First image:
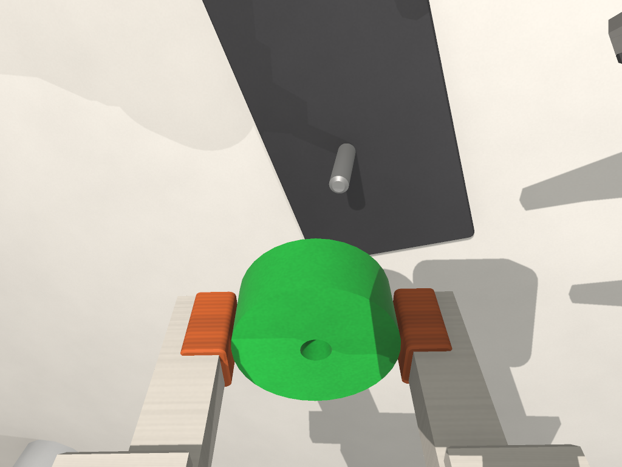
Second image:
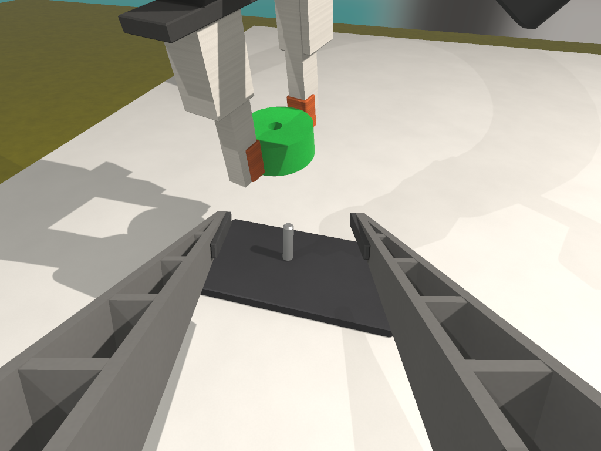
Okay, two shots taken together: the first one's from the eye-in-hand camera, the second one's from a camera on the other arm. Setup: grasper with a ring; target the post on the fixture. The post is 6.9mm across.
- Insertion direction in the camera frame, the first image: [0.17, -0.58, 0.80]
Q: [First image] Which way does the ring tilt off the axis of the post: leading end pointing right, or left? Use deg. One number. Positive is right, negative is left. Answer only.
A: -10
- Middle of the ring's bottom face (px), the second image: (278, 153)
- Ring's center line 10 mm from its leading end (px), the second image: (276, 139)
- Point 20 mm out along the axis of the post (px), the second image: (289, 198)
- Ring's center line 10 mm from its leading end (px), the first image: (315, 325)
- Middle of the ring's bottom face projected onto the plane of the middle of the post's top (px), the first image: (336, 206)
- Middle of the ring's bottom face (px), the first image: (315, 297)
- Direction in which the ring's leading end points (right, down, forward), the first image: [-0.01, -0.59, 0.81]
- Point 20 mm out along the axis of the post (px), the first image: (330, 218)
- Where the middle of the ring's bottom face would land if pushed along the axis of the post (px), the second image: (278, 220)
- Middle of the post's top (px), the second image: (288, 225)
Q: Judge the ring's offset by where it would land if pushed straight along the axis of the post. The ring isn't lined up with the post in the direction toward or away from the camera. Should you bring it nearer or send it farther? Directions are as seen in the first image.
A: Nearer
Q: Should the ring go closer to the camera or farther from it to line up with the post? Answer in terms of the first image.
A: Closer
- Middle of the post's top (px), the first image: (338, 186)
